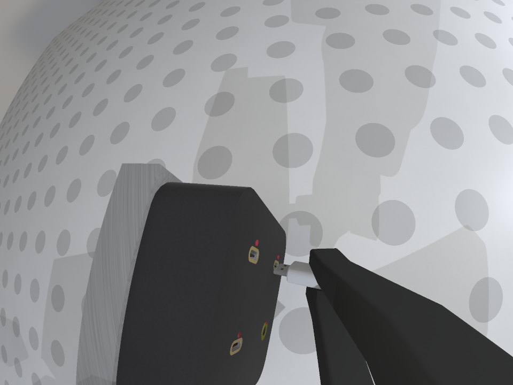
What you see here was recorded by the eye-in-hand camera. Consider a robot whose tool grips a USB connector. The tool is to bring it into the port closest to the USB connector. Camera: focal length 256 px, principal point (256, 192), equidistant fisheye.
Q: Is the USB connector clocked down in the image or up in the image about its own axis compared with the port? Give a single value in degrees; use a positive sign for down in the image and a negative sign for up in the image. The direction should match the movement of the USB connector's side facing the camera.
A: 32
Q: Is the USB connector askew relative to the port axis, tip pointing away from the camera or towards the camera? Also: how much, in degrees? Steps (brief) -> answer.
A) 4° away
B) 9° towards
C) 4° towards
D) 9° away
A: If it were straight, the USB connector would be seen about 78° from end-on
It's seen about 69° from end-on
Its tail end leans 78 - 69 = 9° towards the camera, so its tip points away from the camera
So: D
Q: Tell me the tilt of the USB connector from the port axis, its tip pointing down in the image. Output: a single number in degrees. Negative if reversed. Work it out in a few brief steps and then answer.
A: Tip at (276, 268)
10 mm back along its center line: (297, 272)
If it were straight, that would be at (298, 271)
The difference has a component of 1.3 px down in the image
At about 2.22 px/mm, that's 1.3 / 2.22 = 0.6 mm
Its tail end leans asin(0.6 / 10) = 3° that way, so its tip points up in the image
So: -3
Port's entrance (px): (276, 266)
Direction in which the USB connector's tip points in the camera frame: [-0.87, -0.08, 0.48]
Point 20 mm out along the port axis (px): (319, 271)
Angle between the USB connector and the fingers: 61°
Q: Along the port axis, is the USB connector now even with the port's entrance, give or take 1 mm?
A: Yes
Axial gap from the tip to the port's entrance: 0.8 mm
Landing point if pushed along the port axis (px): (275, 268)
